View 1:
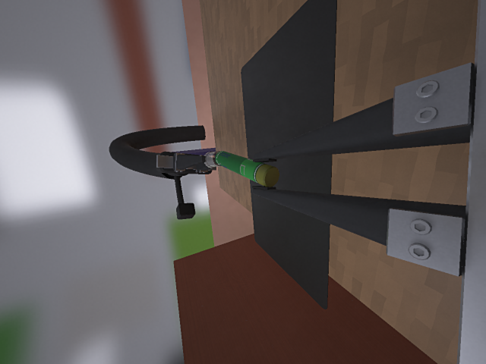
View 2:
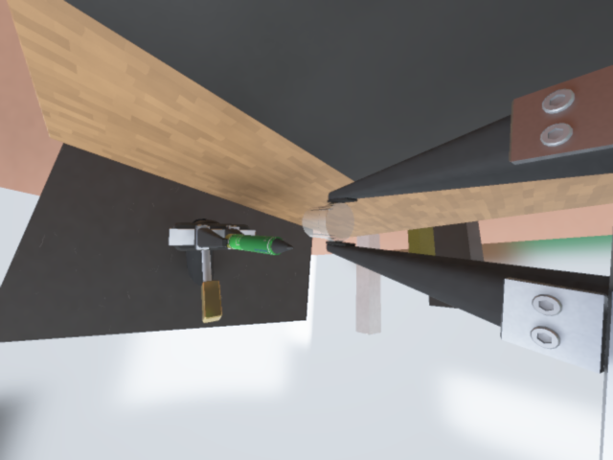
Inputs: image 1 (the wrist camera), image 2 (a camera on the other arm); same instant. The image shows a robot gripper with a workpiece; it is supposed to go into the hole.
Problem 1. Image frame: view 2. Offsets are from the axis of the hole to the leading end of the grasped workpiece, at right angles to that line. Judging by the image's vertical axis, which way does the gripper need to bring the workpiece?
Up

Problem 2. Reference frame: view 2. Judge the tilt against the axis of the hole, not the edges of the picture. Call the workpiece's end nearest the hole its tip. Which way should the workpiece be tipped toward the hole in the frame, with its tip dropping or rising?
dropping

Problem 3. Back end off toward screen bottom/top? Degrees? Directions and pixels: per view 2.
Toward screen bottom, 2.0°

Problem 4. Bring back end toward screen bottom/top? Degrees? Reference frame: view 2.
Toward screen top, 2.0°

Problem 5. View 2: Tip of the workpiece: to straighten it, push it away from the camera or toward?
Toward
